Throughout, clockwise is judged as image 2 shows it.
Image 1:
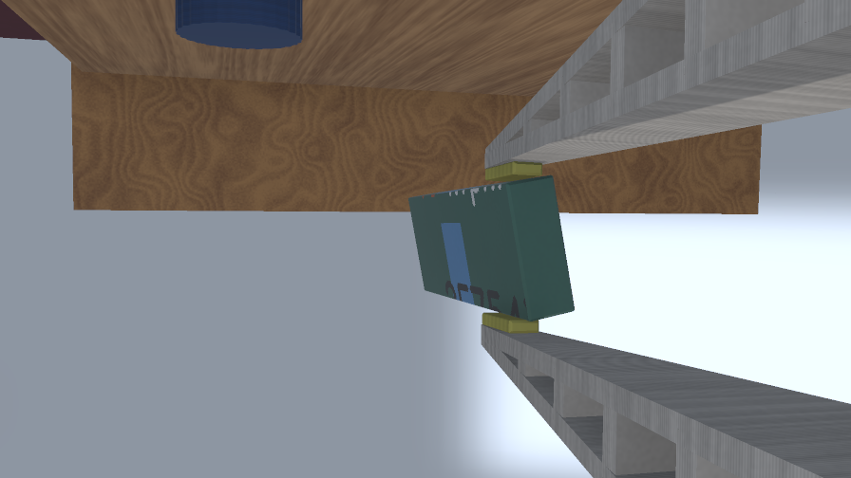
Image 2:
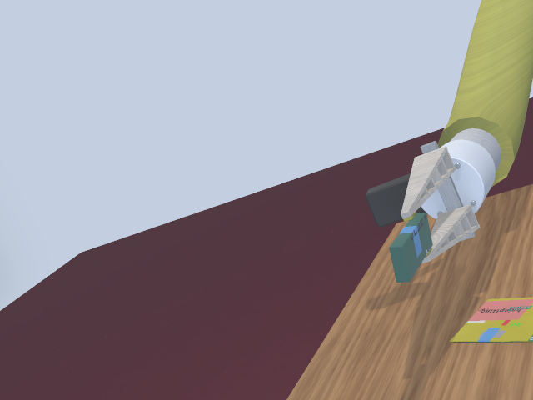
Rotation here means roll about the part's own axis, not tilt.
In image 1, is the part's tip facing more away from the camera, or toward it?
away
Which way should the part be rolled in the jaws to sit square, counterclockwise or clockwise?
counterclockwise
